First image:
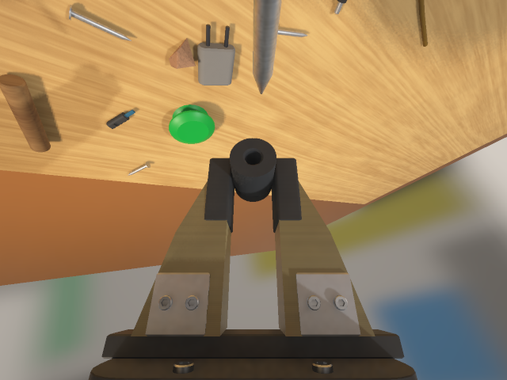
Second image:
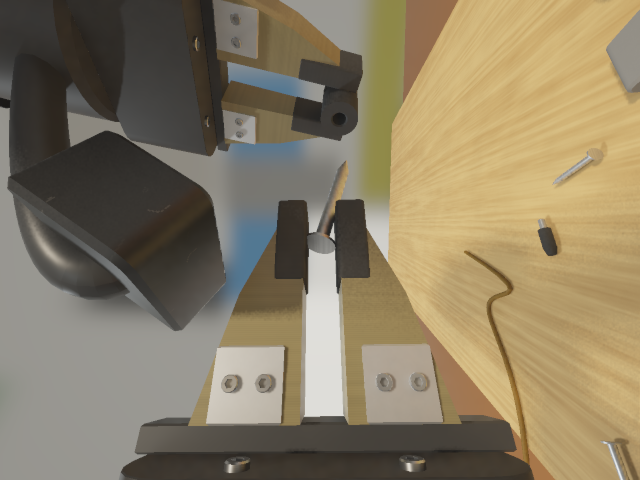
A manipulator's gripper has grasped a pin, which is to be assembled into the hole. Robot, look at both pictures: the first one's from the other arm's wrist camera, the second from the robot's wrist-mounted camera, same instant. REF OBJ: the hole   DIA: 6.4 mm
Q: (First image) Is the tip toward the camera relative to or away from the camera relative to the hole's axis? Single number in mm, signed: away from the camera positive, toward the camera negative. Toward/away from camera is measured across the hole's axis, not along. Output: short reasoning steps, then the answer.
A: The first image: tip at (261, 93), hole at (253, 156)
The second image: tip at (346, 160), hole at (339, 119)
Let g be the gap along the axis, d the offset away from the first image's camera, and s the offset to the right in the first image
s ≈ 2.1 mm
In the first image it looks 17.6 mm out along the axis: 0.57 g + 0.82 d - 0.02 s = 17.6
In the second image it looks 3.9 mm across the axis (right is positive): 0.97 d - 0.25 s = 3.9
Solving: g = 24.4 mm, d = 4.6 mm
Final answer: +4.6
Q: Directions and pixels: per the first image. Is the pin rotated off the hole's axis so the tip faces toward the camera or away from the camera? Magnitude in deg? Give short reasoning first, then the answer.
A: If it were straight, the pin would be seen about 50° from end-on
It's seen about 39° from end-on
Its back end leans 50 - 39 = 11° toward the camera, so its tip points away from the camera
Final answer: 11 degrees away
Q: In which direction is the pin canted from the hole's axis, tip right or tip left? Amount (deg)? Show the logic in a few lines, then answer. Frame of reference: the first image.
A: Tip at (261, 93)
20 mm back along its center line: (266, 21)
If it were straight, that would be at (264, 8)
The difference has a component of 1.3 px right
At about 5.14 px/mm, that's 1.3 / 5.14 = 0.3 mm
Its back end leans asin(0.3 / 20) = 1° that way, so its tip points left
Final answer: 1 degree left
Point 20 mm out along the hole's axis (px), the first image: (253, 117)
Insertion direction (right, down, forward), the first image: [0.00, 0.45, 0.89]
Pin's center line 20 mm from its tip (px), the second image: (335, 193)
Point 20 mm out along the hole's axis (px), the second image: (337, 147)
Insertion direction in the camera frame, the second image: [0.07, -0.83, 0.56]
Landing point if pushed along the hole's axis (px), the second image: (347, 126)
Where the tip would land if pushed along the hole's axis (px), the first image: (259, 146)
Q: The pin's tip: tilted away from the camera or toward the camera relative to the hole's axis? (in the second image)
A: Away
